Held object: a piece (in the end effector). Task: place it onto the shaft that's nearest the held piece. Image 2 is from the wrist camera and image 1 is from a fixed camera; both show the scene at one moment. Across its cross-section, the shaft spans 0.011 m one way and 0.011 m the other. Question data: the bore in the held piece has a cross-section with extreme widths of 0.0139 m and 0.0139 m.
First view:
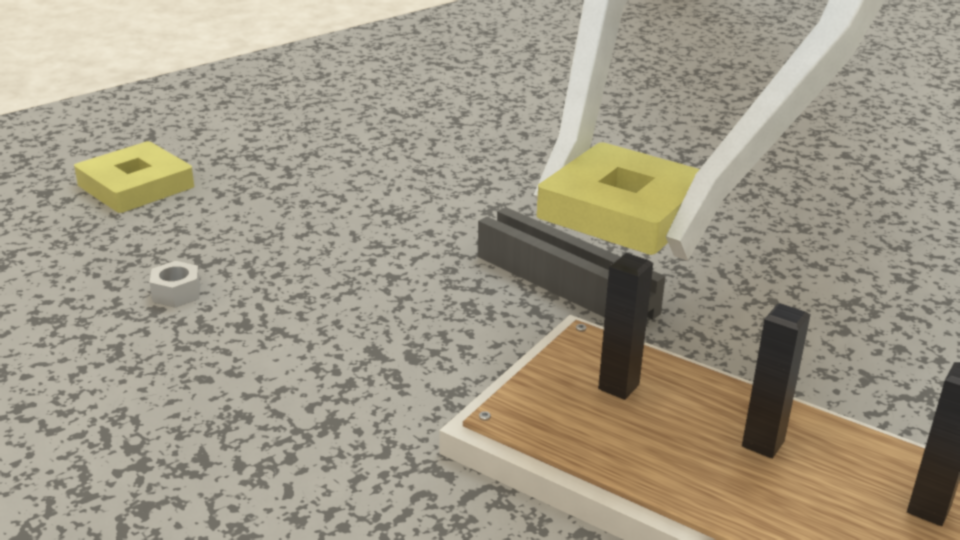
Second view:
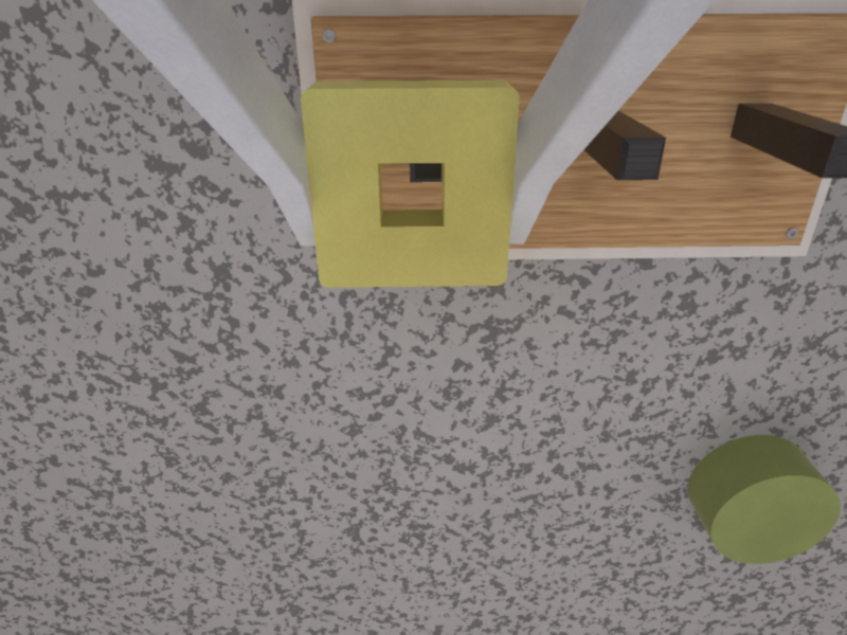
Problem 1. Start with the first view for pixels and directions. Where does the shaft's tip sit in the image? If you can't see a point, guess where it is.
[631, 261]
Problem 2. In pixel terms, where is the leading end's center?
[623, 210]
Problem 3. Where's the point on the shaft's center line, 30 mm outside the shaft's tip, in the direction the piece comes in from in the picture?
[640, 180]
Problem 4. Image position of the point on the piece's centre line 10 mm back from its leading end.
[626, 183]
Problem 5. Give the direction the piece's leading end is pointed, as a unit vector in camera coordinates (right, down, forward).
[-0.02, 0.86, 0.51]
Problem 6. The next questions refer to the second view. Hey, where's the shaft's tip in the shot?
[430, 162]
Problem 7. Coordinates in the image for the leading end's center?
[411, 180]
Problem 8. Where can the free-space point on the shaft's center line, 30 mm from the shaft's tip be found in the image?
[434, 198]
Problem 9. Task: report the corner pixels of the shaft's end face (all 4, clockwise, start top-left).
[414, 146], [447, 145], [446, 178], [414, 178]
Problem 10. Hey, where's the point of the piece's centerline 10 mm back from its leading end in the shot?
[411, 193]
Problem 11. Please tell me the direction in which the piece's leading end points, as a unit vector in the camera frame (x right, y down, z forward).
[-0.02, -0.48, 0.88]
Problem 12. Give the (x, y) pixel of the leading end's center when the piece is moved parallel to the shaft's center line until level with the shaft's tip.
[411, 161]
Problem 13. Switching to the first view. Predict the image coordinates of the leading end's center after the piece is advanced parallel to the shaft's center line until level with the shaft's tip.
[619, 256]
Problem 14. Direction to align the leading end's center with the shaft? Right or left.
Right
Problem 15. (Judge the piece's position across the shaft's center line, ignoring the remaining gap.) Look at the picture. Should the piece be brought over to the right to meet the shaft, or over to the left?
right
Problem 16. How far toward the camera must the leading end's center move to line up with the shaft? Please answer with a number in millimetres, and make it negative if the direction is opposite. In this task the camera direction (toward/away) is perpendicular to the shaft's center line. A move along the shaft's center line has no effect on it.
2
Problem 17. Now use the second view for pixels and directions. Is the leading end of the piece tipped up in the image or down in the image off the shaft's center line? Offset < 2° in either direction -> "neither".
neither
